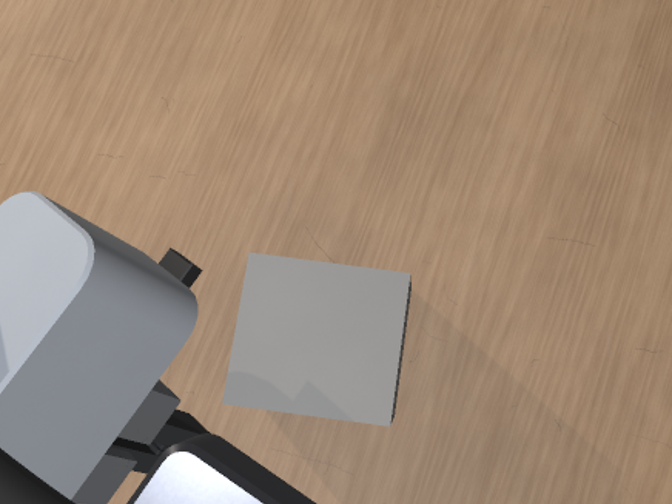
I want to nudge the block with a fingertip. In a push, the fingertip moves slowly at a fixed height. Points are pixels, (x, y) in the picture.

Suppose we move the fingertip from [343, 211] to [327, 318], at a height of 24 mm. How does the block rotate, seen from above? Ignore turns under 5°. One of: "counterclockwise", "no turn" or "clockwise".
no turn
